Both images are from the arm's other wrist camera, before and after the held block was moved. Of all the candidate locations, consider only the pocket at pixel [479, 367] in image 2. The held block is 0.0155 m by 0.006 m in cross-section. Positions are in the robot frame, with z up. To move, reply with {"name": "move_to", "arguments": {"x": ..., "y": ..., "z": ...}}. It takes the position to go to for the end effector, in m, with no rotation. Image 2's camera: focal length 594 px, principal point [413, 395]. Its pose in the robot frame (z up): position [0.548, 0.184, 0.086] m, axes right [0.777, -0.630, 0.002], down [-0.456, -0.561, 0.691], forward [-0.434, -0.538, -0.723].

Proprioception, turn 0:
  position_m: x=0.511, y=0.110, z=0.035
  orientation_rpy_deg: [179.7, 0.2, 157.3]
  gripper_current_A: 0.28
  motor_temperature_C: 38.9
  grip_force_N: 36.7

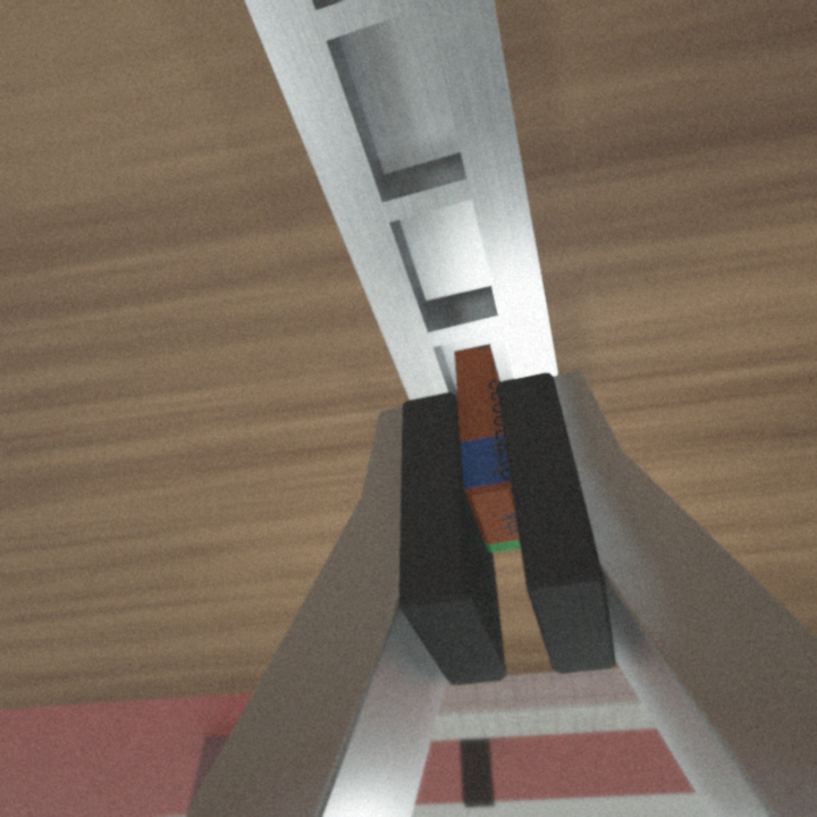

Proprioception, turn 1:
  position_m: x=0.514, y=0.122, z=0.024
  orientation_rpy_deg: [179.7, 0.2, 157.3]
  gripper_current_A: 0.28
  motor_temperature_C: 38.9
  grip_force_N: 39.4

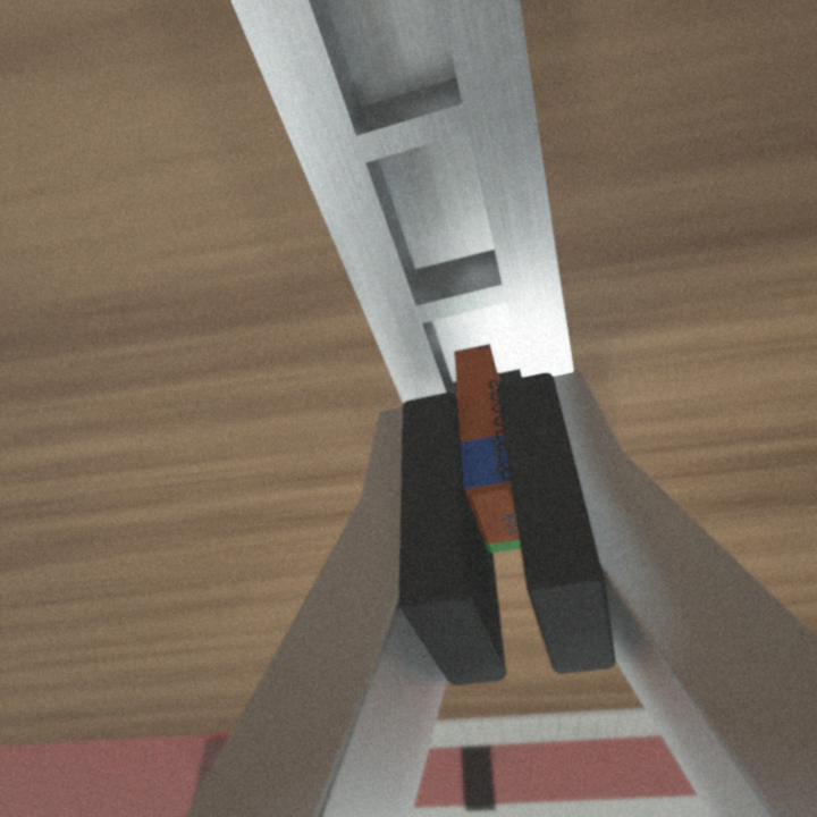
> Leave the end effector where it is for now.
{"name": "move_to", "arguments": {"x": 0.514, "y": 0.122, "z": 0.024}}
